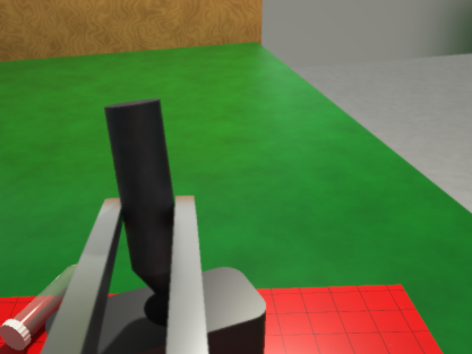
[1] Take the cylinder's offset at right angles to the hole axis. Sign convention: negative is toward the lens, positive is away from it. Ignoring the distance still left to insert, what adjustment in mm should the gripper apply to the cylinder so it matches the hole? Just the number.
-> 1.8

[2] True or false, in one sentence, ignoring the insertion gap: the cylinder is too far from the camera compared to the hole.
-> False, it is not too far from the camera.

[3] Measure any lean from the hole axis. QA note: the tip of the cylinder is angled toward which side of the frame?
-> Right

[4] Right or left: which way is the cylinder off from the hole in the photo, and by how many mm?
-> Left, 4.1 mm

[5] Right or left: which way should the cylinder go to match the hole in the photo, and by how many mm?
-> Right, 4.1 mm

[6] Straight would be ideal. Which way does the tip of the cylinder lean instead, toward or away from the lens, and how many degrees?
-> Toward the lens, 13.2°

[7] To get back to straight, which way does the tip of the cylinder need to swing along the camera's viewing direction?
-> Away from the camera
